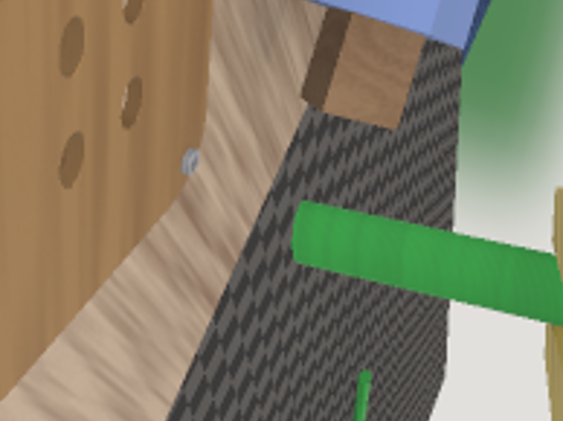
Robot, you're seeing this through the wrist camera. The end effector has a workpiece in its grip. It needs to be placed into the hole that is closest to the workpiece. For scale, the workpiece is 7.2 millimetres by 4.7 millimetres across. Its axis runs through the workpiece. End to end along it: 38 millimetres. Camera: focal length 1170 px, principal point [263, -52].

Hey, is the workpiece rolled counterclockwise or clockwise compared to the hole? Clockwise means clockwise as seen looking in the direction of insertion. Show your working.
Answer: Across its leading end, its midline runs from [299, 261] to [302, 201]
Matched to the hole, that would run from [303, 257] to [298, 205]
So it's rolled about 17° clockwise
So: clockwise
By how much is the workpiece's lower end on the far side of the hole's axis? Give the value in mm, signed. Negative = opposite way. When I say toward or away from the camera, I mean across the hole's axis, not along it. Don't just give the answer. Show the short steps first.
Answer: Leading end at [301, 231], hole at [73, 160]
Gap along the axis ≈ 30.1 mm
Pushed straight in, it lands at [75, 145]
Its miss has a component of 3.4 px to the near side
Scale that way ≈ 3.62 px/mm
Offset = 3.4 / 3.62 = 0.9 mm
So: -0.9
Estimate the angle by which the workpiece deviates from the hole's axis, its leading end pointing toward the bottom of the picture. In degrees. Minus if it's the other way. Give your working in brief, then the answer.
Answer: Leading end at [301, 231]
20 mm back along its center line: [474, 271]
If it were straight, that would be at [472, 296]
The difference has a component of 24.6 px toward the top of the picture
At about 9.67 px/mm, that's 24.6 / 9.67 = 2.5 mm
Its rear end leans asin(2.5 / 20) = 7° that way, so its leading end points toward the bottom of the picture
So: +7
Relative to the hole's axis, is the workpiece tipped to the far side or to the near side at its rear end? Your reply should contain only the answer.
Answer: near side
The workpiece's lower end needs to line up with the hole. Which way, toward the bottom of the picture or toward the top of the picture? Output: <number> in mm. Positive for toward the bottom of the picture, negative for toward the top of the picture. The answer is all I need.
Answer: +1.8
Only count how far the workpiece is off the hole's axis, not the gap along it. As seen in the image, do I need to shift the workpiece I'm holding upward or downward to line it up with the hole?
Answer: downward
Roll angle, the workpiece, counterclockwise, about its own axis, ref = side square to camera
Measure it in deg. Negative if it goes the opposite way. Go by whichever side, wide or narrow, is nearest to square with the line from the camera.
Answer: +23
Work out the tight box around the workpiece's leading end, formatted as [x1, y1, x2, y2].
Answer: [292, 200, 309, 263]
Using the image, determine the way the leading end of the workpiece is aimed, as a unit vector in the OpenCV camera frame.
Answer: [-0.89, -0.10, 0.44]
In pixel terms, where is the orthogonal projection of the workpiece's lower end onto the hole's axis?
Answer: [297, 247]
